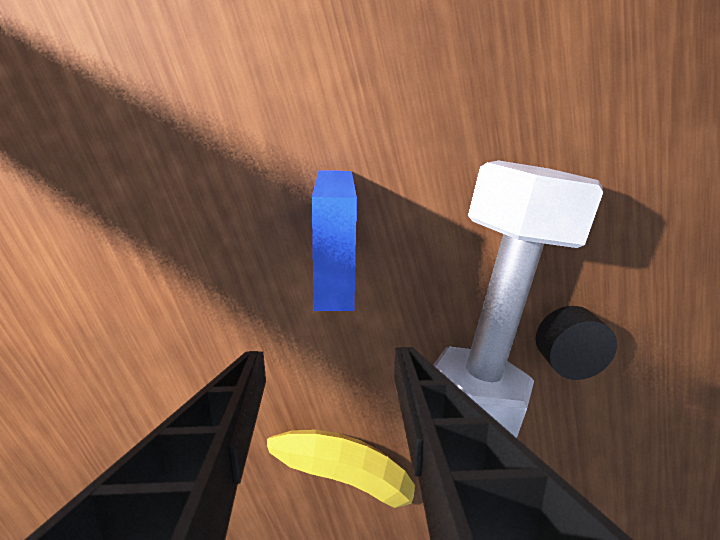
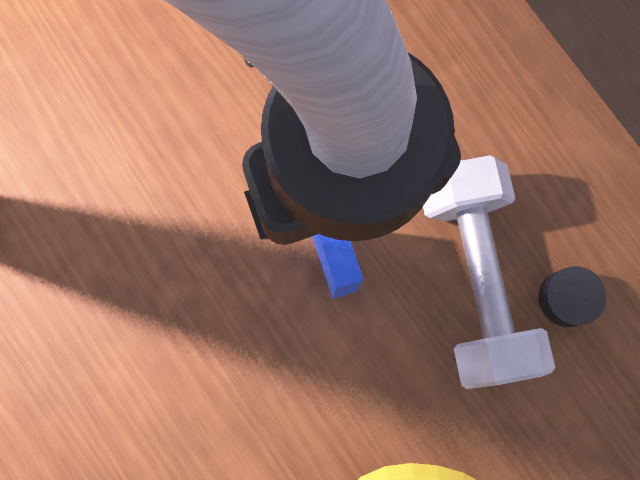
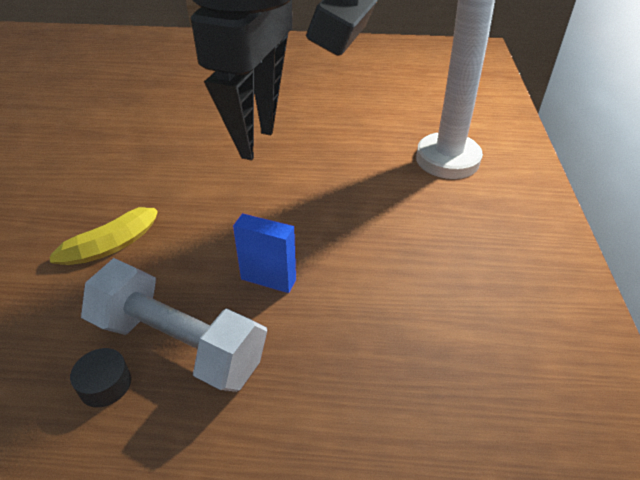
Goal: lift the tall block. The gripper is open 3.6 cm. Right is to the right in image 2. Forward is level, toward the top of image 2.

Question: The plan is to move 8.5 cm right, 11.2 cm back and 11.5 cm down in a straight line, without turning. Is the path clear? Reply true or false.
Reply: true
